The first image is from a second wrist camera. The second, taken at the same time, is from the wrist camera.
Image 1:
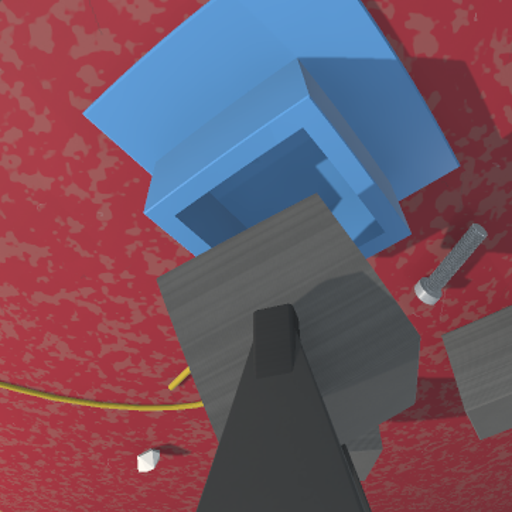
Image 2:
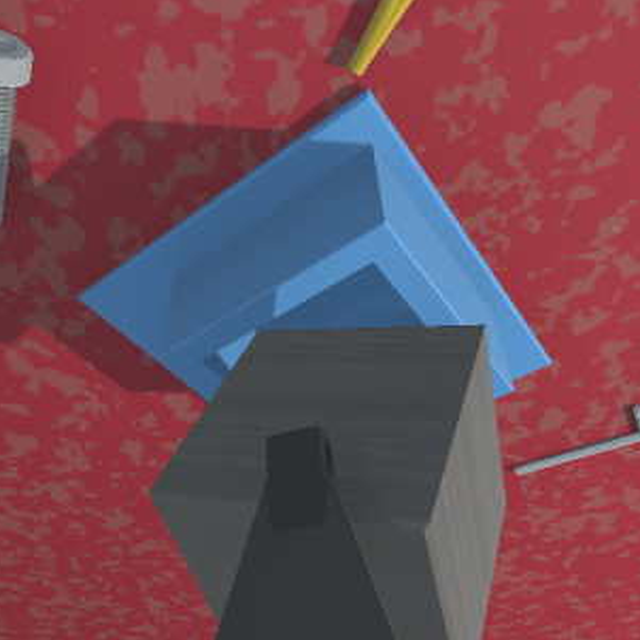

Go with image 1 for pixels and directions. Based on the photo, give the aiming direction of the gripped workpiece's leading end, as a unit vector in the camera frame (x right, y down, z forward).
[-0.38, -0.72, 0.58]

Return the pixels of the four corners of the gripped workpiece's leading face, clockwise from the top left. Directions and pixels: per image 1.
[158, 276], [313, 194], [337, 282], [217, 346]

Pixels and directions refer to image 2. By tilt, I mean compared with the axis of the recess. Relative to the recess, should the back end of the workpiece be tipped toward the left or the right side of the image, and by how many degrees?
Toward the right side, 19.6 degrees

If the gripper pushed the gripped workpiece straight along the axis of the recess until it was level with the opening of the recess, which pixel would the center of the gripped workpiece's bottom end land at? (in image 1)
[257, 239]

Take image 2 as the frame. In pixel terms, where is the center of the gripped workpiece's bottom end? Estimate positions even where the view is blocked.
[384, 415]

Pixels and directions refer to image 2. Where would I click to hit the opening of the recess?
[340, 374]

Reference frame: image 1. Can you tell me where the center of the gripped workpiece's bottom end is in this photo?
[259, 280]

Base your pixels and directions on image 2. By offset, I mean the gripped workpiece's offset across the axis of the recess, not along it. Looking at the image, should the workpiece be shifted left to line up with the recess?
Yes

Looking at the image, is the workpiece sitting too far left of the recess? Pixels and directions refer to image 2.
No

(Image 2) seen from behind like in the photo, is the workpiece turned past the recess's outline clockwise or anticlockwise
clockwise

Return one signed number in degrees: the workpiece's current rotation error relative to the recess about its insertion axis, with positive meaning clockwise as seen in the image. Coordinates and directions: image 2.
19.7

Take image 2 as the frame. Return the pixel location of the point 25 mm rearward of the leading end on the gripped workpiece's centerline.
[349, 503]

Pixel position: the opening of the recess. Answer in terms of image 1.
[283, 223]

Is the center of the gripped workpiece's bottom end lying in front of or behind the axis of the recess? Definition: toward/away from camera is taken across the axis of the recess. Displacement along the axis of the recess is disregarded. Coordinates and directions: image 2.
in front

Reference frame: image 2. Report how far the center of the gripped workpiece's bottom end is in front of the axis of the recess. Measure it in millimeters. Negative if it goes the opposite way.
4.8

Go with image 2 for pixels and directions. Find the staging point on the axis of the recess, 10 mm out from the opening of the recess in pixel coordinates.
[342, 406]

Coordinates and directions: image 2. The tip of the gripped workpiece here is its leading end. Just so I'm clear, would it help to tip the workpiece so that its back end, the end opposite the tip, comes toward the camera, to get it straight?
No

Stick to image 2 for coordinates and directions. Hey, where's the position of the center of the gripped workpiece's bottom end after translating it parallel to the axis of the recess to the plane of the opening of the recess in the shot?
[377, 356]

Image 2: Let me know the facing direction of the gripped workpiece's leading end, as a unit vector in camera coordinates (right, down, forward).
[0.38, -0.63, 0.68]

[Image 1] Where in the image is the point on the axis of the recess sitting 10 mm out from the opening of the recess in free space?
[286, 245]

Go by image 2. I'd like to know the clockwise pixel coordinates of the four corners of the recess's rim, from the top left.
[200, 360], [373, 261], [476, 387], [316, 457]
